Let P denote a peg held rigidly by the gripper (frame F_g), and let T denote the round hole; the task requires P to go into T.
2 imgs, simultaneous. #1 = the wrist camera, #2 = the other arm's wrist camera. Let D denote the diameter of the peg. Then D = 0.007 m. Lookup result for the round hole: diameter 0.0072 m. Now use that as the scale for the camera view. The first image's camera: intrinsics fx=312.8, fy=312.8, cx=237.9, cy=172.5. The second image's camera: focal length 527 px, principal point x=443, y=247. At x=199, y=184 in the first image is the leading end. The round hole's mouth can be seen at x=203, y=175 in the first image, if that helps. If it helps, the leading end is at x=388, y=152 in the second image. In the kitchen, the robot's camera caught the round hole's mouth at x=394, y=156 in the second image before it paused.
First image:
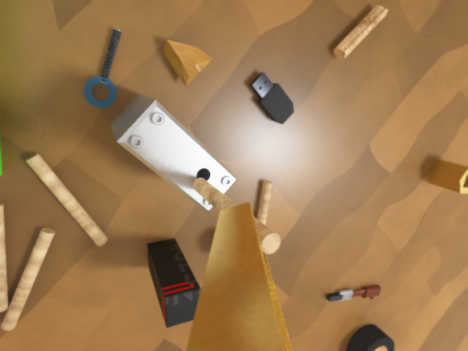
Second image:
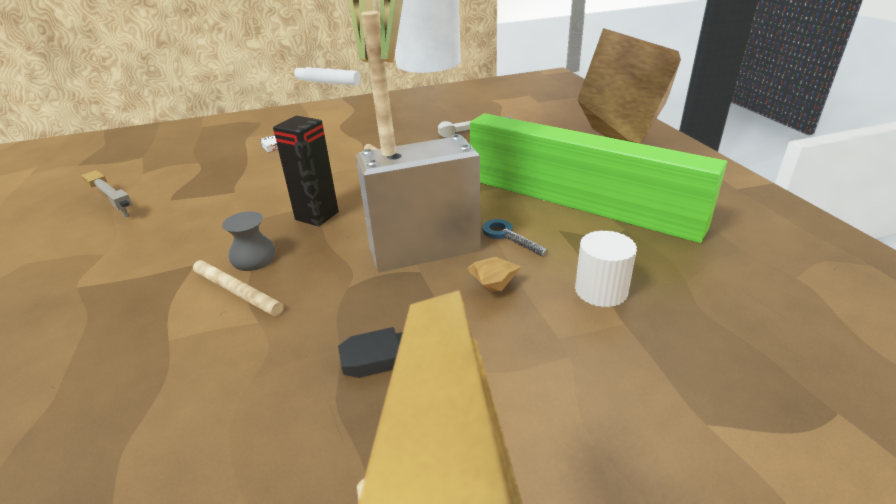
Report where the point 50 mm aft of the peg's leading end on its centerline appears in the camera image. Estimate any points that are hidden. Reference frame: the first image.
x=250, y=226
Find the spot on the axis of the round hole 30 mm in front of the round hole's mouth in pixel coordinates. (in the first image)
x=227, y=195
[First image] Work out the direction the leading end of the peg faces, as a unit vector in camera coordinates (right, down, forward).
[-0.45, -0.25, 0.85]
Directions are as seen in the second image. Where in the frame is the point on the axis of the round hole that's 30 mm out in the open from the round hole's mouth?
x=387, y=94
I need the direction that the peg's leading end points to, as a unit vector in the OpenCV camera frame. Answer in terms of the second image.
[0.06, 0.80, 0.60]
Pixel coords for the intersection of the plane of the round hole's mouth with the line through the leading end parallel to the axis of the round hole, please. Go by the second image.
x=389, y=153
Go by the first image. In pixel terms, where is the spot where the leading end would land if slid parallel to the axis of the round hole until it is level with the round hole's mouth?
x=199, y=184
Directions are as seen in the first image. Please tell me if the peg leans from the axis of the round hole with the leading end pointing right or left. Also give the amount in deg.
left, 3 degrees
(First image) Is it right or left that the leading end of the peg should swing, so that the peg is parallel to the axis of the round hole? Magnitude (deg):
right, 3 degrees
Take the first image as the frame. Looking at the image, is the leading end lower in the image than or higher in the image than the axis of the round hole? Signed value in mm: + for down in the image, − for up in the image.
4.4
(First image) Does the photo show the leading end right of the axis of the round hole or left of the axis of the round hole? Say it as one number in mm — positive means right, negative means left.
-2.3
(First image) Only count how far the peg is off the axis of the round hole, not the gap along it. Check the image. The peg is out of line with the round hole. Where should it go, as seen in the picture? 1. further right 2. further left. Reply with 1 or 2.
1
